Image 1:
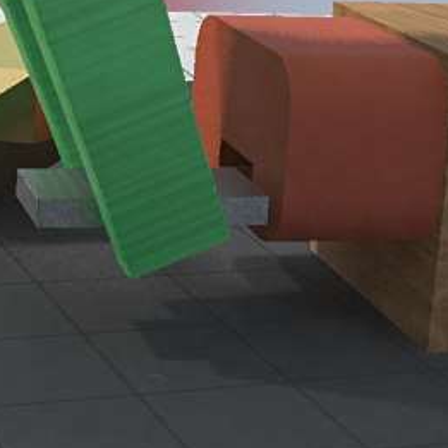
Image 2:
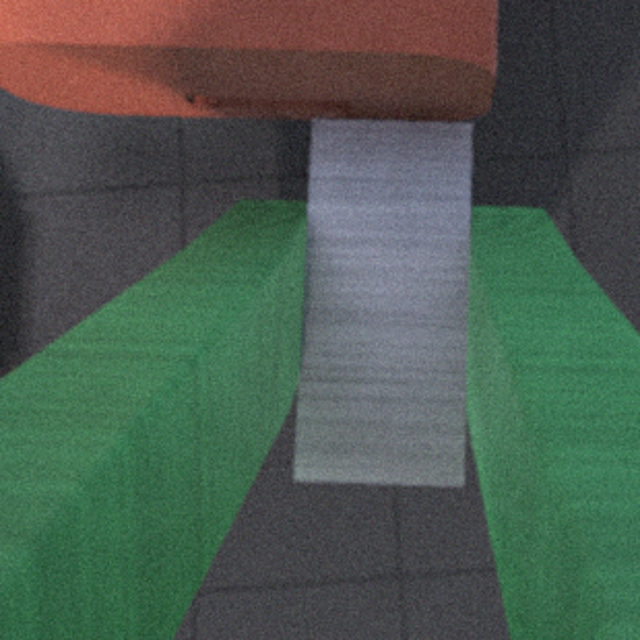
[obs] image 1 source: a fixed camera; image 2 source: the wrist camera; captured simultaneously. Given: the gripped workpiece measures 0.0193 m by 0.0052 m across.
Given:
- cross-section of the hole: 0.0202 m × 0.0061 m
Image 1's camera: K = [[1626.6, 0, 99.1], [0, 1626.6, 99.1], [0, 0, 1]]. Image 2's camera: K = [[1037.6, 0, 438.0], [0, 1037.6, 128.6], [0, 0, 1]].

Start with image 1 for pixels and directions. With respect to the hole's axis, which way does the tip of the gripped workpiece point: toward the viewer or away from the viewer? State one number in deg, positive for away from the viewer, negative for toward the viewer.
0
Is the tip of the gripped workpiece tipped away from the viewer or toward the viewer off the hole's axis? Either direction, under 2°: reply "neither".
neither
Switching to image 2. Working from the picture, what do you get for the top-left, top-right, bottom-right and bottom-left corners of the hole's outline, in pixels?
(181, 95), (350, 100), (354, 111), (193, 106)
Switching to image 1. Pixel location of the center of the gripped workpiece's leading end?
(251, 195)
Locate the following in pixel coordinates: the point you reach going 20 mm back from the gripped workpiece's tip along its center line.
(146, 196)
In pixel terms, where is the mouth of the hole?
(235, 165)
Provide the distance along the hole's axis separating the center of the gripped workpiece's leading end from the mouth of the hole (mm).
1.7 mm
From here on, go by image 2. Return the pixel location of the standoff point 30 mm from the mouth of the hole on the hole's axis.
(254, 354)
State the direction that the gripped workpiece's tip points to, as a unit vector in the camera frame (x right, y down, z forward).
[0.03, -0.98, 0.19]
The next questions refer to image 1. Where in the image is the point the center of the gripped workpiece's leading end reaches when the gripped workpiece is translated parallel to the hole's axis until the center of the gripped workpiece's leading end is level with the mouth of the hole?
(260, 195)
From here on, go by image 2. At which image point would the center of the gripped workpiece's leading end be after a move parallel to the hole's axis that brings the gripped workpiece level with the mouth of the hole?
(394, 109)
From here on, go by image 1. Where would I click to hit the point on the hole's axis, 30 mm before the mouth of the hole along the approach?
(84, 165)
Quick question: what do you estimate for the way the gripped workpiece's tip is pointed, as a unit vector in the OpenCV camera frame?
[0.97, 0.01, 0.24]
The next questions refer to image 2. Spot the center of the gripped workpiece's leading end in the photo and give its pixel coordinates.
(393, 123)
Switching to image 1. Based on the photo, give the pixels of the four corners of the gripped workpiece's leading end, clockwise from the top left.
(236, 167), (270, 196), (267, 224), (233, 194)
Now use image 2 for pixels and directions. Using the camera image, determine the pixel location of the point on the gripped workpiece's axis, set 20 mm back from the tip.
(387, 287)
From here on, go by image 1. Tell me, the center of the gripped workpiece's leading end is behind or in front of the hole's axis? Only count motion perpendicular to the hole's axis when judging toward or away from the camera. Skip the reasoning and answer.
in front
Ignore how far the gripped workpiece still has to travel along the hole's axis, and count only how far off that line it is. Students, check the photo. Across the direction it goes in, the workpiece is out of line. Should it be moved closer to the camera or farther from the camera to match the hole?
Farther
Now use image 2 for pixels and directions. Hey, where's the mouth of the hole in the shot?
(270, 103)
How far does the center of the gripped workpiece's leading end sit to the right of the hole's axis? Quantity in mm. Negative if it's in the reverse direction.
15.2
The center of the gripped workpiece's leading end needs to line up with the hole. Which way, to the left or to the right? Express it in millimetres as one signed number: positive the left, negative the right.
15.2
